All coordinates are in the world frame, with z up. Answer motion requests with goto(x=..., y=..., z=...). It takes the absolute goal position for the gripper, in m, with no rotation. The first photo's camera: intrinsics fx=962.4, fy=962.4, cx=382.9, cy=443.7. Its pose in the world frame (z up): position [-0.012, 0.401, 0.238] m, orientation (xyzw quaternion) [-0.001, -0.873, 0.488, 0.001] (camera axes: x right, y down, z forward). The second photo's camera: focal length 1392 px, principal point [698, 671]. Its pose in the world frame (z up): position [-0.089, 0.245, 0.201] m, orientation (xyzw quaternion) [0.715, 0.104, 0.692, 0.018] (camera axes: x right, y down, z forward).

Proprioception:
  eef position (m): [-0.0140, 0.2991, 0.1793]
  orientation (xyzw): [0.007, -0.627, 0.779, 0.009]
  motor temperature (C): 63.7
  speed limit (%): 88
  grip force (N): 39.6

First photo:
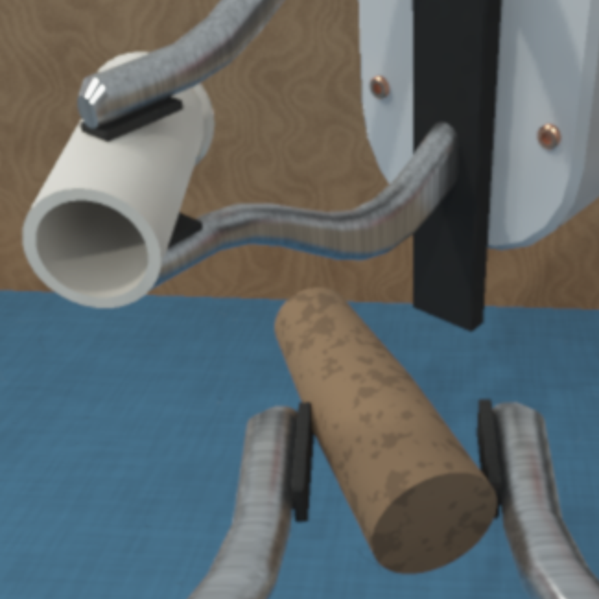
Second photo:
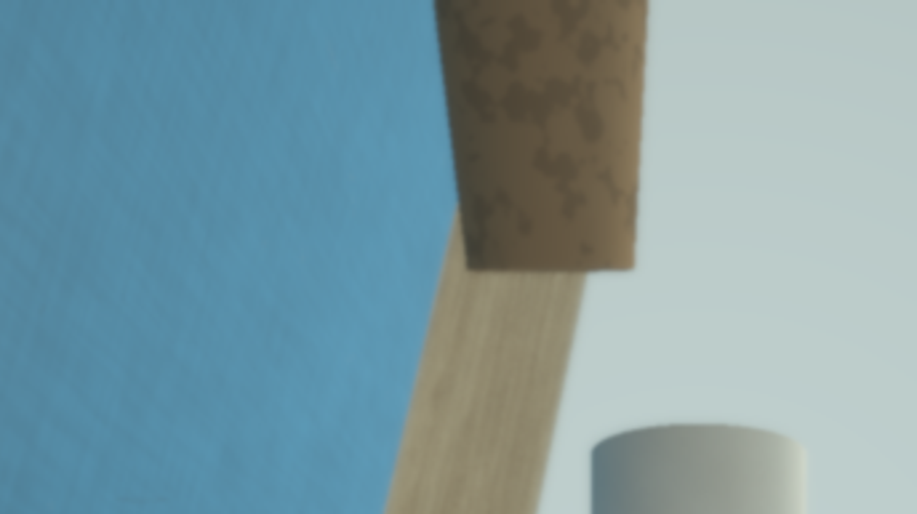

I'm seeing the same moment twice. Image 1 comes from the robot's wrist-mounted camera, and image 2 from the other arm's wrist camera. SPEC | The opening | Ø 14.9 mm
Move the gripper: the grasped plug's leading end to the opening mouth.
goto(x=0.0154, y=0.2968, z=0.1887)
